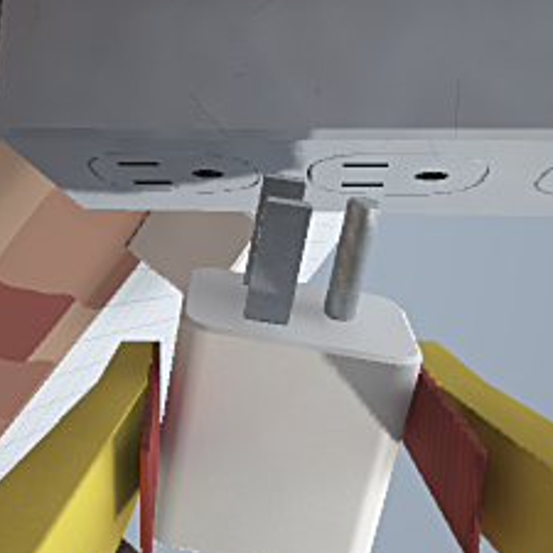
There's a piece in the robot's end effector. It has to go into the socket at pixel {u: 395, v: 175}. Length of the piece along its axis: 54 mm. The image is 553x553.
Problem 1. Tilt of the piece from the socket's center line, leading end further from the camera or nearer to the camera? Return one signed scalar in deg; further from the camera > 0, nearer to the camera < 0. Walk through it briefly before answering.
If it were straight, the piece would be seen about 76° from end-on
It's seen about 105° from end-on
Its tail end leans 105 - 76 = 29° further from the camera, so its leading end points nearer to the camera
So: -29
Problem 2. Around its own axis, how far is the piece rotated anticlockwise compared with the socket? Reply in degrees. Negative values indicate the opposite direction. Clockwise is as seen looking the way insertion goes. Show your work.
Across its leading end, its midline runs from [265, 183] to [381, 203]
Matched to the socket, that would run from [266, 181] to [382, 205]
So it's rolled about 8° clockwise
So: -8
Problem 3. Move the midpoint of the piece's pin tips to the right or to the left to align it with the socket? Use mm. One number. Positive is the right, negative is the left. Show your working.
Leading end at [323, 193], socket at [395, 175]
Gap along the axis ≈ 9.2 mm
Pushed straight in, it lands at [325, 130]
Its miss has a component of 70.3 px to the left
Scale that way ≈ 6.6 px/mm
Offset = 70.3 / 6.6 = 10.7 mm
So: 10.7
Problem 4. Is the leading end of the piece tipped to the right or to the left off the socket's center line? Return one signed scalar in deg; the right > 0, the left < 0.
12
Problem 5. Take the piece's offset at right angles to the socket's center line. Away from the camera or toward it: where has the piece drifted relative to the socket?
Toward it
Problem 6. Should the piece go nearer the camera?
No
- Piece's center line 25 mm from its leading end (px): [289, 352]
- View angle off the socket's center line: 75°
